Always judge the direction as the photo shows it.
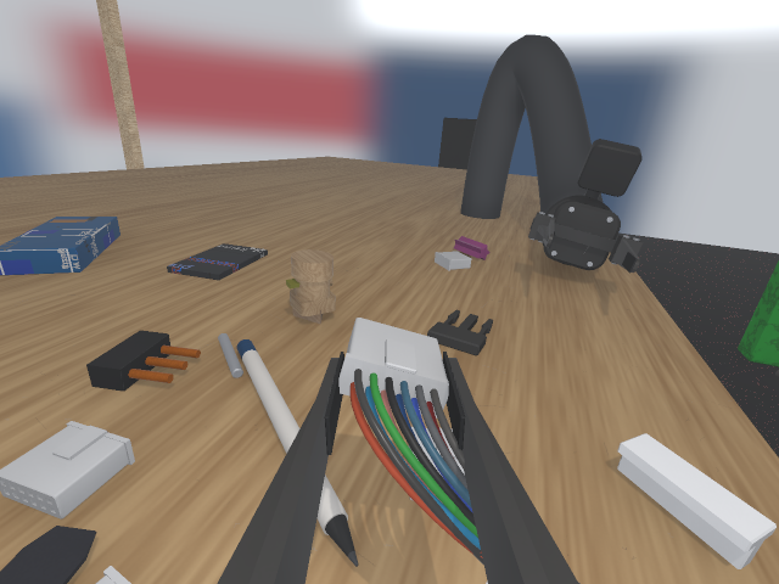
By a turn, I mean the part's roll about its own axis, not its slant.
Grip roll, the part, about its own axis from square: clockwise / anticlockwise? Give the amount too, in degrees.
Clockwise, 17°
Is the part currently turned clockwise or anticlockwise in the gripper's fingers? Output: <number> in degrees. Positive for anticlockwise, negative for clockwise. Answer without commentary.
-17
